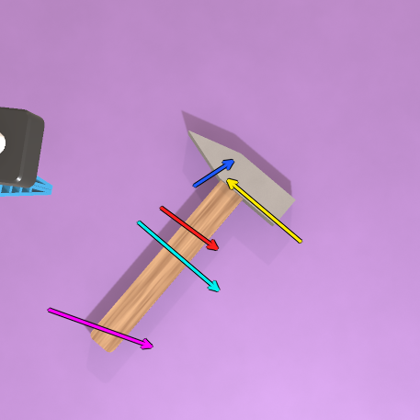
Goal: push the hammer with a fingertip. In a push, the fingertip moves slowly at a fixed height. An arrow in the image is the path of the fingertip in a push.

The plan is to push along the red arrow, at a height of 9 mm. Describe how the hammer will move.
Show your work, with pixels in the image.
The push goes from (161, 208) to (216, 248).
In the image, it goes mostly right.
The center of mass is at (237, 189).
The push's line passes below the center of mass.
Pushing right, below the center of mass, turns it counterclockwise.
Answer: It slides, and turns counterclockwise by about 35° (seen from above).
